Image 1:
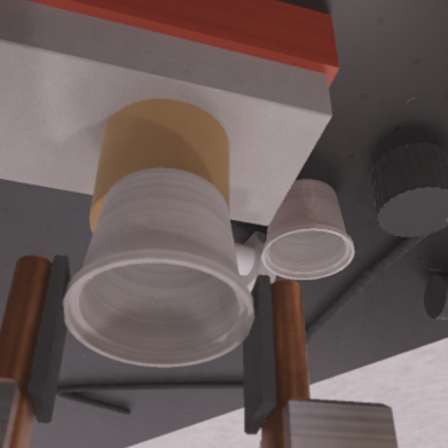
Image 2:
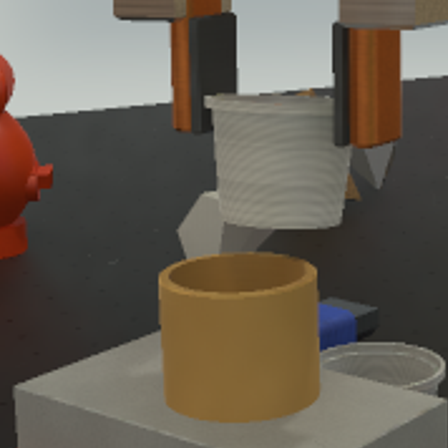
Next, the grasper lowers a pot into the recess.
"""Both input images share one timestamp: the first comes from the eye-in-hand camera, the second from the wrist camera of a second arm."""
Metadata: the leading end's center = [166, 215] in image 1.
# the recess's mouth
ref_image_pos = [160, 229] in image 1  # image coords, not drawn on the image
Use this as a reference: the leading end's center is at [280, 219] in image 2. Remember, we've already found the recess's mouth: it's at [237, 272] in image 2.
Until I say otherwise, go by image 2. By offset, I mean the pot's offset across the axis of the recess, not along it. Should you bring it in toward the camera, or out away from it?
In toward the camera
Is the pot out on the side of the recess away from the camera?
Yes
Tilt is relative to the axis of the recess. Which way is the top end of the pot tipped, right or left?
It's tipped right.
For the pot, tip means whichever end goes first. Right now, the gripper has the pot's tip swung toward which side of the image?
Left
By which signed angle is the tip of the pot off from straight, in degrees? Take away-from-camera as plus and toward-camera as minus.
-5.6°
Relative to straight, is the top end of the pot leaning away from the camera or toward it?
It leans 5.6 degrees away from the camera.
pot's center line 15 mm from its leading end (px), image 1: [162, 274]
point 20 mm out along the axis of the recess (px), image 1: [154, 306]
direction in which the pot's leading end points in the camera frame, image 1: [-0.02, -0.78, 0.62]
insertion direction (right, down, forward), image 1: [0.00, -0.85, 0.53]
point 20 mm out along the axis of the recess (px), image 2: [233, 175]
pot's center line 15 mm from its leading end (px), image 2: [282, 148]
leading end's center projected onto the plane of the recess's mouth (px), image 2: [281, 254]
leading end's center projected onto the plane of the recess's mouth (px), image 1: [168, 186]
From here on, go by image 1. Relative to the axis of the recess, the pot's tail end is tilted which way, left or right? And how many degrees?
0.4 degrees right
